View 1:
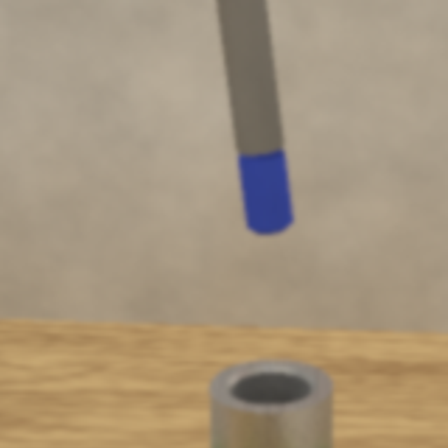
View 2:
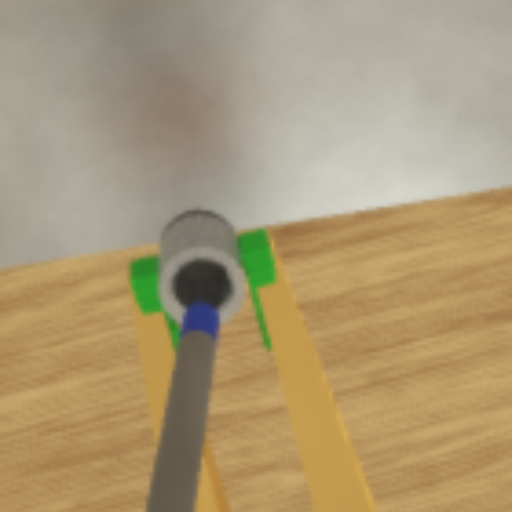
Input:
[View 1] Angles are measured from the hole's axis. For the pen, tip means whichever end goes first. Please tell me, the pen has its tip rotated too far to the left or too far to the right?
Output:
Too far to the right.
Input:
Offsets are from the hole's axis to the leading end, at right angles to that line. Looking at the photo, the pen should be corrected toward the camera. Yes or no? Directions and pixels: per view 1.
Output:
Yes
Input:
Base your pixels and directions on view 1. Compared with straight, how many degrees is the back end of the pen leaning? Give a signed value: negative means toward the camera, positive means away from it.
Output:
-3°
